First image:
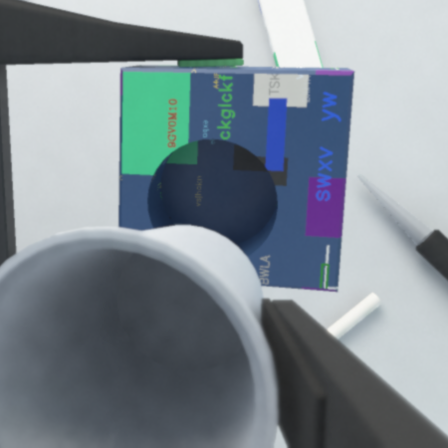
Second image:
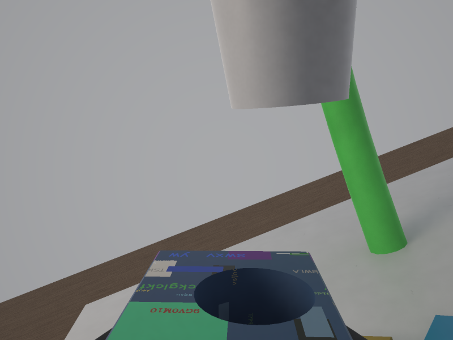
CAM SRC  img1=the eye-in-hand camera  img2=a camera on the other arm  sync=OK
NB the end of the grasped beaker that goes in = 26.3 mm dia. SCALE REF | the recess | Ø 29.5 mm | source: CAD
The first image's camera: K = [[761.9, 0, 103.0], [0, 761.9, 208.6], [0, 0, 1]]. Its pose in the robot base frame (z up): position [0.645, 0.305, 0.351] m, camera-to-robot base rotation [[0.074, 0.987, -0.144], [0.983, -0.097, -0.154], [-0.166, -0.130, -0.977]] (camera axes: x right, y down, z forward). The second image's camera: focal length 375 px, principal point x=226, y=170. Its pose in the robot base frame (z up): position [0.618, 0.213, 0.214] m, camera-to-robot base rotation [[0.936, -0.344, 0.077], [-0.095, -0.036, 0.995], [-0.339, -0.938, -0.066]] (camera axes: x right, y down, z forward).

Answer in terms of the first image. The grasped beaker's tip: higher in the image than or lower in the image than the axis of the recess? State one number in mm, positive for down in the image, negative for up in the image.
+7.7
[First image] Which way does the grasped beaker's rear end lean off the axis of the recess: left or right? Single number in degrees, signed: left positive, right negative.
+4
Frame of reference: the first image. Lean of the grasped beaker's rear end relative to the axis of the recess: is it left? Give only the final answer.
Yes
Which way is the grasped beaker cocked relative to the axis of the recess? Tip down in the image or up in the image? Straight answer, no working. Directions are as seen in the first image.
Down
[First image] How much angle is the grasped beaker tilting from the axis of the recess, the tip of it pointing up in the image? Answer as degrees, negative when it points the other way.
-5
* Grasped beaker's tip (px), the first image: x=186, y=300
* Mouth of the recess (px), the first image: x=211, y=203
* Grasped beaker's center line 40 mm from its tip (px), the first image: x=120, y=377
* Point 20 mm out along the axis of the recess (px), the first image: x=201, y=223
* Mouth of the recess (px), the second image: x=253, y=292
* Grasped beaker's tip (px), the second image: x=288, y=102
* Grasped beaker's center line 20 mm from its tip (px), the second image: x=283, y=10
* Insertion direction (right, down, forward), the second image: [0.01, 0.99, 0.14]
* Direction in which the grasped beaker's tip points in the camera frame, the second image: [0.09, 0.97, 0.21]
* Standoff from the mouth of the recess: 45.7 mm
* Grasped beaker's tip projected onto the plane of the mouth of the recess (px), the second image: x=285, y=291
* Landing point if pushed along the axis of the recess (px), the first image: x=212, y=236
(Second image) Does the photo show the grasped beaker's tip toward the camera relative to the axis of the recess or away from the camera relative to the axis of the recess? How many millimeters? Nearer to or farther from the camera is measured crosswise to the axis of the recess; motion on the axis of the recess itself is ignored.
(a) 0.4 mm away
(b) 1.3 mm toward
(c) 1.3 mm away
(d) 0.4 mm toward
c
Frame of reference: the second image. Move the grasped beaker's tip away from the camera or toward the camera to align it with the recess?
Toward
